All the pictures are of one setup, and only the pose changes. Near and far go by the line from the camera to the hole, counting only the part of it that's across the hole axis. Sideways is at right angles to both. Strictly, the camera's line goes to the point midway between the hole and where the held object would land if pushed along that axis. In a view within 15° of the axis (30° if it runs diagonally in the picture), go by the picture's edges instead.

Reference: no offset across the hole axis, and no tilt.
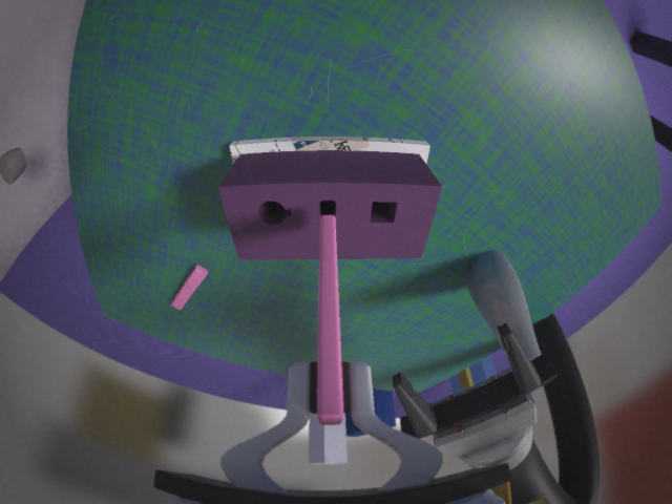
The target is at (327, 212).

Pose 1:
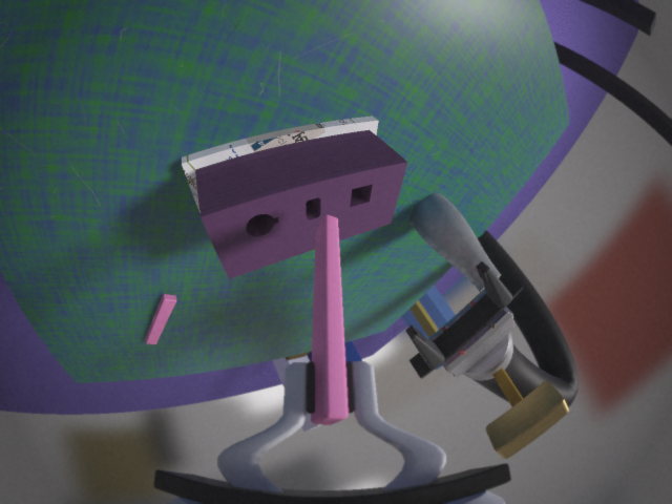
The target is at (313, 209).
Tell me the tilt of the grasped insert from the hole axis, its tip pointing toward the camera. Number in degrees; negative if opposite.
-19
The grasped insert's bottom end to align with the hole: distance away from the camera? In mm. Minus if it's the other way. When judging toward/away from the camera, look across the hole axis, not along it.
3
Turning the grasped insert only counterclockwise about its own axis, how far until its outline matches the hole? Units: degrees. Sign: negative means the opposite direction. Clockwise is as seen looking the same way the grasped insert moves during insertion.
23
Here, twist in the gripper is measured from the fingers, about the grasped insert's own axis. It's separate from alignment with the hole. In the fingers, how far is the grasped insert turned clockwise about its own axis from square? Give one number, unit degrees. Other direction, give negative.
23

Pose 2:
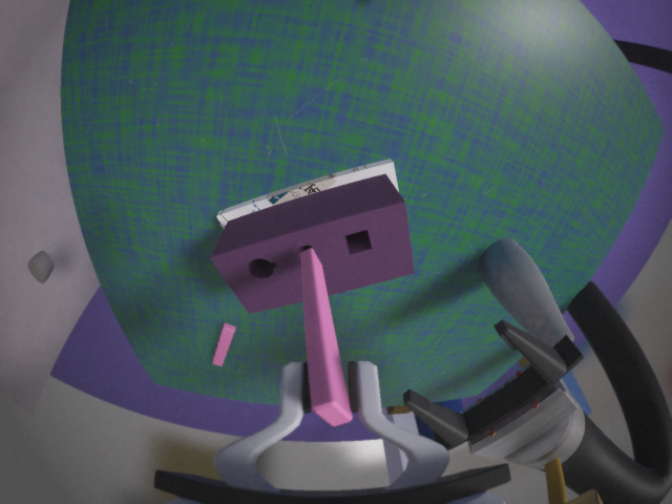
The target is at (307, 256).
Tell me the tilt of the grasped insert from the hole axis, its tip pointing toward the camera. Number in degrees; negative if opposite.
-10
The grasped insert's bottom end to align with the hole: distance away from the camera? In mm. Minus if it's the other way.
5
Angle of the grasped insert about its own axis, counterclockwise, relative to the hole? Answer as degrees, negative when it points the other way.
8
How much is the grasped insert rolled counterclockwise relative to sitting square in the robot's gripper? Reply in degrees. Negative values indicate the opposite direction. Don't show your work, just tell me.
24

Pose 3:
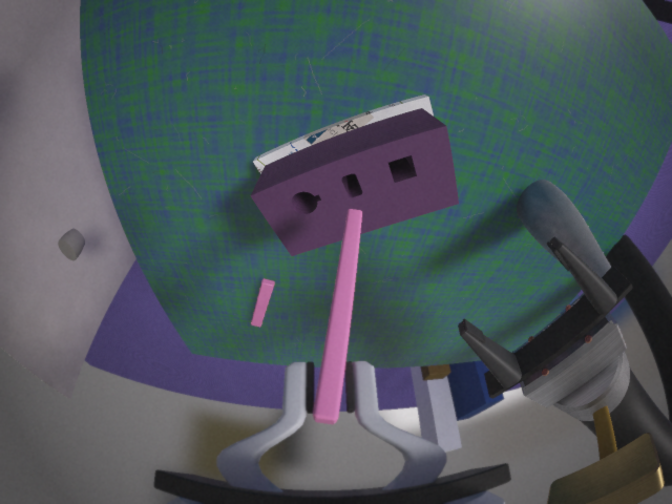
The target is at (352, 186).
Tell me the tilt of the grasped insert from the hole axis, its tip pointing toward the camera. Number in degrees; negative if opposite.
3
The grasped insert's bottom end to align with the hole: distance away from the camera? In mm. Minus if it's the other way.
-3
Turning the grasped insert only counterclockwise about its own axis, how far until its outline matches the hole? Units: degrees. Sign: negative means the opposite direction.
25
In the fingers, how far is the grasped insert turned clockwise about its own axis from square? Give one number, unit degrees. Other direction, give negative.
2

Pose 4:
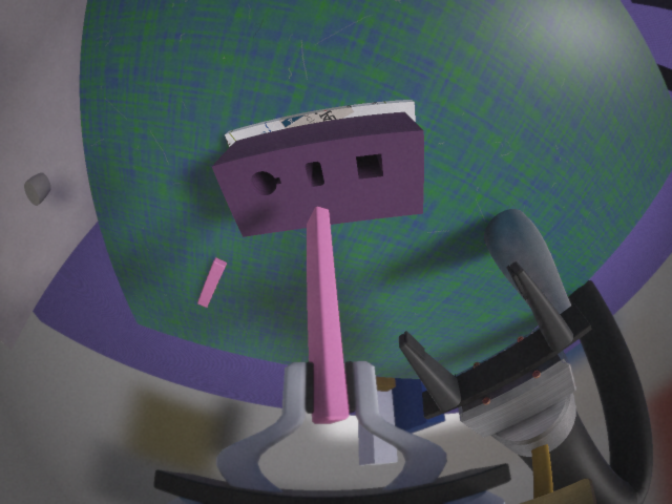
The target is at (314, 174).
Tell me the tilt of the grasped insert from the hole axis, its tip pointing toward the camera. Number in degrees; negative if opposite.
4
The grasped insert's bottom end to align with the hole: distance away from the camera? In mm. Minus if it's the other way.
-10
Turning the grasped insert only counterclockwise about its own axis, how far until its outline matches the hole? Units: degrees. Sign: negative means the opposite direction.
33
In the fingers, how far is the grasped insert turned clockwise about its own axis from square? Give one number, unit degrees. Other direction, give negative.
23

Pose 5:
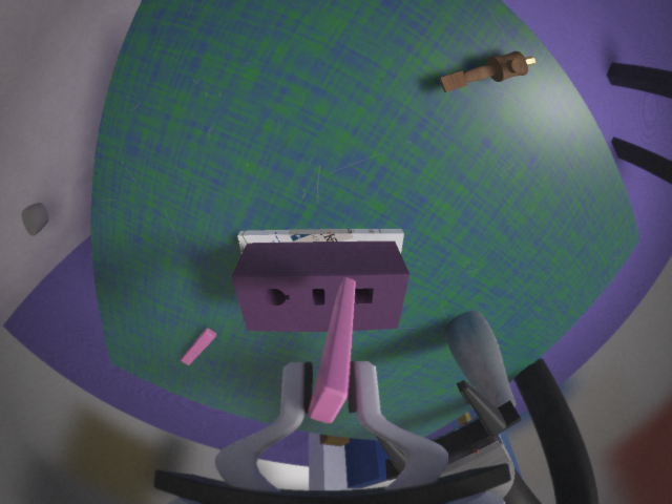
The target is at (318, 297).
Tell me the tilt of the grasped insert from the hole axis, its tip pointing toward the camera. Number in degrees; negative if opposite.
-19
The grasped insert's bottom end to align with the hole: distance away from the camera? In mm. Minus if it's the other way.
24
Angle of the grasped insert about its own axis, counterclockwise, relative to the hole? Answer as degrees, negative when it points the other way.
-19
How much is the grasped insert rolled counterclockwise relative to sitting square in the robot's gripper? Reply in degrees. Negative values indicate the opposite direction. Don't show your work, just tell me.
-20

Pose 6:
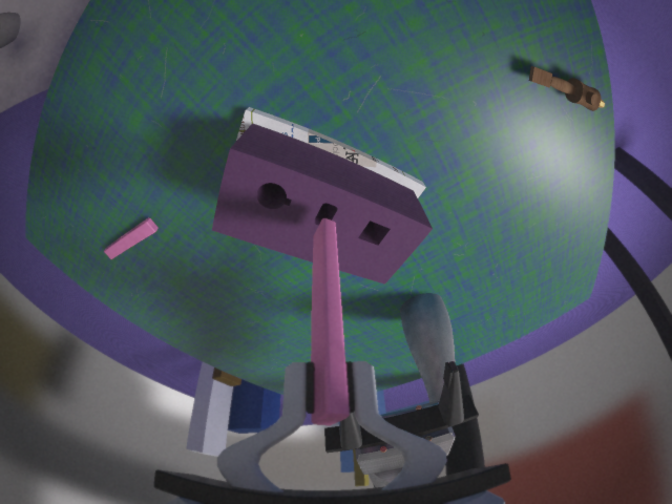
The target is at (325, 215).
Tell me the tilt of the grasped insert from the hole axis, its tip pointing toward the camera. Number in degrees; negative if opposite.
-1
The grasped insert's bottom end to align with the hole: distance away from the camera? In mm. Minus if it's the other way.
-2
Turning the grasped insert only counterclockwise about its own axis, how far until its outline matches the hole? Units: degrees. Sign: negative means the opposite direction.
-1
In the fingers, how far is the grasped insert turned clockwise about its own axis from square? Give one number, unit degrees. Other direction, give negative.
24

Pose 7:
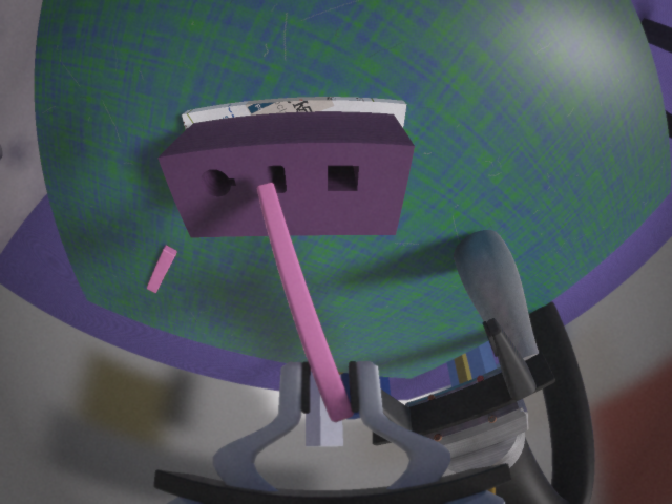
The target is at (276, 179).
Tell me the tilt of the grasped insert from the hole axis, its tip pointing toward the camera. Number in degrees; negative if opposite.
8
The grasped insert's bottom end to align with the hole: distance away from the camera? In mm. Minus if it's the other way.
-2
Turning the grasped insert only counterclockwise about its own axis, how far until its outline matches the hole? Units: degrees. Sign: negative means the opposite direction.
2
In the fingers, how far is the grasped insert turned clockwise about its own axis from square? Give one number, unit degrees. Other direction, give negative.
5
